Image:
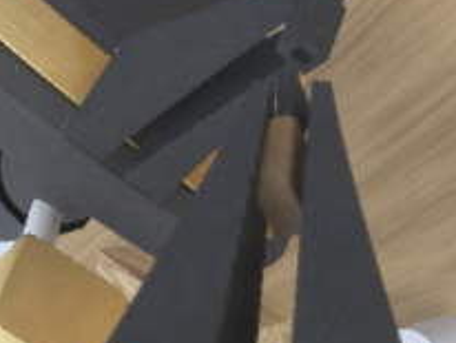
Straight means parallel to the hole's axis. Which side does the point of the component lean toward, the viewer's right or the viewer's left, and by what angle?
The viewer's left, 6°

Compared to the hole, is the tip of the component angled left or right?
Left.

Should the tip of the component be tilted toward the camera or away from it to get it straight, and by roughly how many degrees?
Toward the camera, 12°

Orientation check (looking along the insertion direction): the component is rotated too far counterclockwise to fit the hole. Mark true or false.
False

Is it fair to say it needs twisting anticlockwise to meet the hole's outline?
Yes

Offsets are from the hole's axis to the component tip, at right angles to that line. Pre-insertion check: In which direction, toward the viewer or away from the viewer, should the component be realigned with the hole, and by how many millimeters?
Away from the viewer, 1.0 mm

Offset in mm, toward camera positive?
1.0 mm
